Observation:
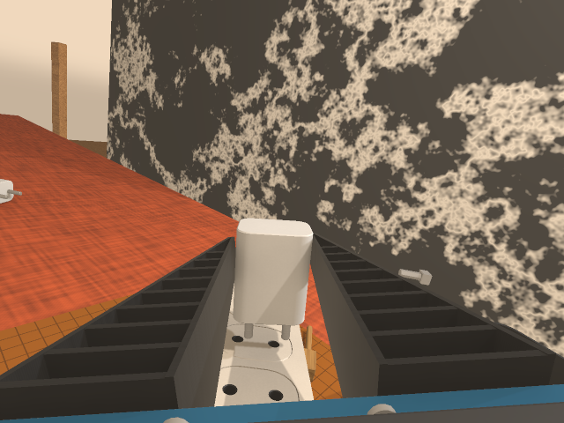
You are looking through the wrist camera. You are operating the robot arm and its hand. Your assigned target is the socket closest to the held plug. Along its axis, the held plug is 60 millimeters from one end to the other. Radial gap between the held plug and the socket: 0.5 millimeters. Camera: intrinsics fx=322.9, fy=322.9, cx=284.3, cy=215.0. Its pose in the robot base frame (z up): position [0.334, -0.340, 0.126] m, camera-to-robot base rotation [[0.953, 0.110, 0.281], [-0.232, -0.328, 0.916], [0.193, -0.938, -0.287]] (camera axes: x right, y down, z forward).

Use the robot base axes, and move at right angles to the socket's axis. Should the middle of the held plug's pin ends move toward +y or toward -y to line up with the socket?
+y
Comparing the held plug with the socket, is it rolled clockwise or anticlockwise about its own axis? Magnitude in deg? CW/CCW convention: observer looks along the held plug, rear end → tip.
0.0°
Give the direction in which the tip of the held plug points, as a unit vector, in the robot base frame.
[0.10, -0.08, -0.99]
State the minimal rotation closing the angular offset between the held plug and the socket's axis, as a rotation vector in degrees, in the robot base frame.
[-2, 7, -1]
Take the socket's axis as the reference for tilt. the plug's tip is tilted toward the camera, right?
no
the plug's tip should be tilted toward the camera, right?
yes
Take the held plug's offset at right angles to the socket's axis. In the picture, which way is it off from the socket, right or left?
right
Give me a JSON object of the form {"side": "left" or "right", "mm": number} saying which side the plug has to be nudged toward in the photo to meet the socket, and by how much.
{"side": "left", "mm": 5.3}
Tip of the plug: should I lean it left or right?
Left.
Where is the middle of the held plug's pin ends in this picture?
(266, 337)
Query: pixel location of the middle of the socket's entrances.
(255, 341)
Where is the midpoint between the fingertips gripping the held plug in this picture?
(272, 249)
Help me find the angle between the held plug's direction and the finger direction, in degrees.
92.2°
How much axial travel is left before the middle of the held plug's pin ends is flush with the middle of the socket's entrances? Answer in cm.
0.40 cm
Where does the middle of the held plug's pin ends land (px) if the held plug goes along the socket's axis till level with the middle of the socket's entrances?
(265, 344)
